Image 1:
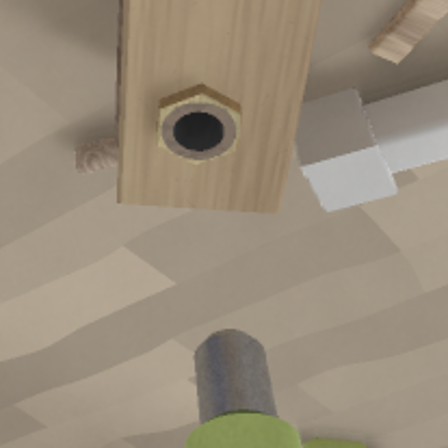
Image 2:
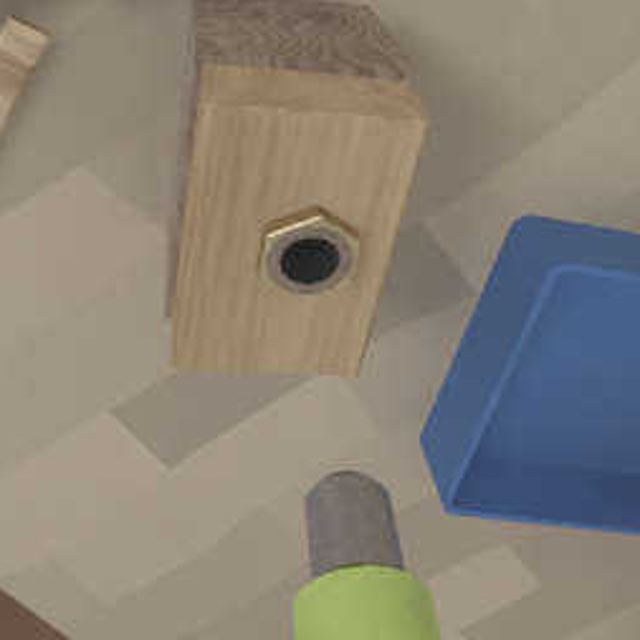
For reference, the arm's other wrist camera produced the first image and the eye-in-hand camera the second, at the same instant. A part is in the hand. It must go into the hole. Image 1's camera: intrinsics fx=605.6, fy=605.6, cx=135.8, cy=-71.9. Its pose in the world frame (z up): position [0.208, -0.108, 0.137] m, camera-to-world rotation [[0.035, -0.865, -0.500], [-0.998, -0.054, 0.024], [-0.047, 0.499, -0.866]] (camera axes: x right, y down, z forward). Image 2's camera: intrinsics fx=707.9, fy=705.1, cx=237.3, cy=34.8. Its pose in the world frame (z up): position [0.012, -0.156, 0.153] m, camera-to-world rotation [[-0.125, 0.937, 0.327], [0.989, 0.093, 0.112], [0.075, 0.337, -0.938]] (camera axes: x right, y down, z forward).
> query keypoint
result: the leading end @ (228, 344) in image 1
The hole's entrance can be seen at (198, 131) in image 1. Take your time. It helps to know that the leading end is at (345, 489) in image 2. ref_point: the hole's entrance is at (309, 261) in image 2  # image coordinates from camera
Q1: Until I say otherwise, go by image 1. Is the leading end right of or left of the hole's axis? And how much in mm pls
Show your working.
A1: Leading end at (228, 344), hole at (198, 131)
Gap along the axis ≈ 46.3 mm
Pushed straight in, it lands at (209, 137)
Its miss has a component of 10.6 px right
Scale that way ≈ 4.31 px/mm
Offset = 10.6 / 4.31 = 2.5 mm
Answer: 2.5 mm right

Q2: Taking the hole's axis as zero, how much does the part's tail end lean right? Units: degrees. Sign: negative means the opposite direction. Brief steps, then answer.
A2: Leading end at (228, 344)
10 mm back along its center line: (237, 414)
If it were straight, that would be at (234, 414)
The difference has a component of 3.6 px right
At about 6.74 px/mm, that's 3.6 / 6.74 = 0.5 mm
Its tail end leans asin(0.5 / 10) = 3° that way, so its leading end points left
Answer: 3

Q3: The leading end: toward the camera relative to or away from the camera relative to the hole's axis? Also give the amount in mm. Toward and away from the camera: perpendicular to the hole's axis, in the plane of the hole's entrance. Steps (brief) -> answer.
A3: Image 1: leading end at (228, 344), hole at (198, 131)
Image 2: leading end at (345, 489), hole at (309, 261)
Let g be the gap along the axis, d the offset away from image 1's camera, and s the offset to the right in image 1
s ≈ 2.5 mm
In image 1 it looks 33.3 mm out along the axis: 0.69 g + 0.72 d - 0.01 s = 33.3
In image 2 it looks 30.0 mm out along the axis: 0.69 g - 0.71 d - 0.14 s = 30.0
Solving: g = 46.1 mm, d = 2.1 mm
Answer: 2.1 mm away
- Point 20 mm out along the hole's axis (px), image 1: (203, 203)
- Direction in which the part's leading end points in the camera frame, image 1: [-0.01, -0.42, 0.91]
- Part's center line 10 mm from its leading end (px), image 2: (357, 570)
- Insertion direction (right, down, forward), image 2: [-0.06, -0.42, 0.91]
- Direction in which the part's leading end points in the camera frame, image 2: [-0.01, -0.42, 0.91]
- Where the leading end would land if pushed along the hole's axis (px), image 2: (297, 254)
